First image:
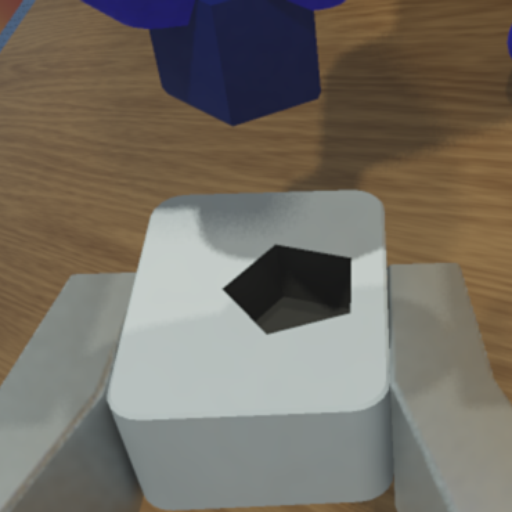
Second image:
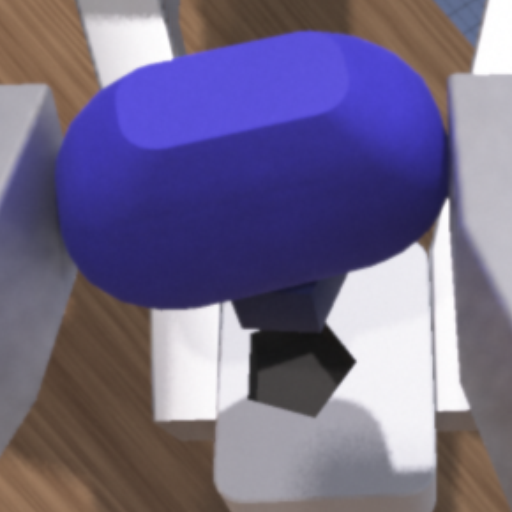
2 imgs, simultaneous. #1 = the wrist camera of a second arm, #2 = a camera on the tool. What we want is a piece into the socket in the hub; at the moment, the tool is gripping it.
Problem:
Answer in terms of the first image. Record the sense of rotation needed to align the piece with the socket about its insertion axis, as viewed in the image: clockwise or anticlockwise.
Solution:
clockwise

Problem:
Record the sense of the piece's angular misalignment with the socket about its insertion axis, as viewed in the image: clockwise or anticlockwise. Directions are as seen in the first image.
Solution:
anticlockwise

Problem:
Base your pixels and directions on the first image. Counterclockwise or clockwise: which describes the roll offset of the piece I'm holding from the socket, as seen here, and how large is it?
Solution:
Counterclockwise, 12.7°.

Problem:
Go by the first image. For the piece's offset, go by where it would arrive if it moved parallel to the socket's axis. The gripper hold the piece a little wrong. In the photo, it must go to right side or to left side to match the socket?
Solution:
Right side

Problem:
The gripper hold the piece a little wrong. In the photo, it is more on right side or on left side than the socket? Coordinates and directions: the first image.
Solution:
Left side
